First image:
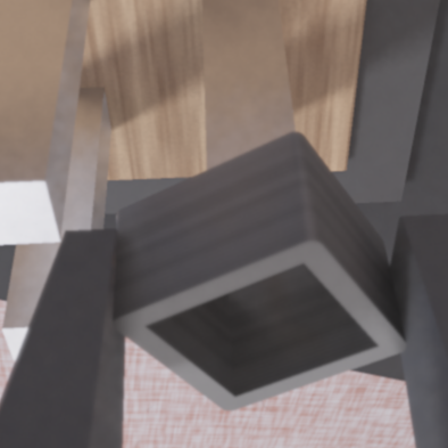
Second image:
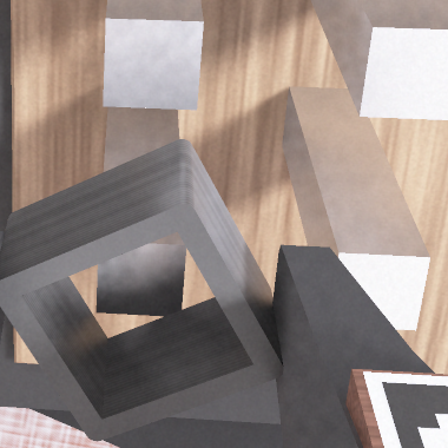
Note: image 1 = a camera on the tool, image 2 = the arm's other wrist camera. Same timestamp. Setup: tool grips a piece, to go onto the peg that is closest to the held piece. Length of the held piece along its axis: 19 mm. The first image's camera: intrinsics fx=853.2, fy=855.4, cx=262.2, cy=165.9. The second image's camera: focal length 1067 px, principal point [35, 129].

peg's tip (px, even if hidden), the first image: [253, 204]
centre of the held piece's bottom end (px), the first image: [255, 228]
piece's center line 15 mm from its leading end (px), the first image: [263, 313]
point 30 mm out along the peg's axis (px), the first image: [268, 392]
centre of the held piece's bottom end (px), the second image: [140, 254]
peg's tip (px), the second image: [140, 279]
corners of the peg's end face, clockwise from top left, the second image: [98, 240], [186, 245], [181, 317], [96, 312]
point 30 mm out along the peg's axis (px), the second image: [139, 414]
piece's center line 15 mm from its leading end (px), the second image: [138, 314]
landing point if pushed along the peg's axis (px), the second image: [140, 252]
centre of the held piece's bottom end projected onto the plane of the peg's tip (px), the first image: [255, 225]
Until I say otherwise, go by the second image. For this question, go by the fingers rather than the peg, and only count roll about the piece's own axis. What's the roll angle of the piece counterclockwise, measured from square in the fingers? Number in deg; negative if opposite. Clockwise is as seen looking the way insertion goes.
30
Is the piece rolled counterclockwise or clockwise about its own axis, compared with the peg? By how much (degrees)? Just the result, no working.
counterclockwise, 30°
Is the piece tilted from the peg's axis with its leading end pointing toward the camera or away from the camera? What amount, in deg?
0°
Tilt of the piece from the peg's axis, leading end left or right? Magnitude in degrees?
right, 1°
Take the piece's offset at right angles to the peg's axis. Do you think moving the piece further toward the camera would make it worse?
Yes
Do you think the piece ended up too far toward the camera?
Yes
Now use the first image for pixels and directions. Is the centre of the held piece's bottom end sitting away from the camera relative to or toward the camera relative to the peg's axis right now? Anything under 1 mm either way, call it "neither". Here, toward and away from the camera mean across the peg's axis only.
away
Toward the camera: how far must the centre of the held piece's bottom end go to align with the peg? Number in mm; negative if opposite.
4.8
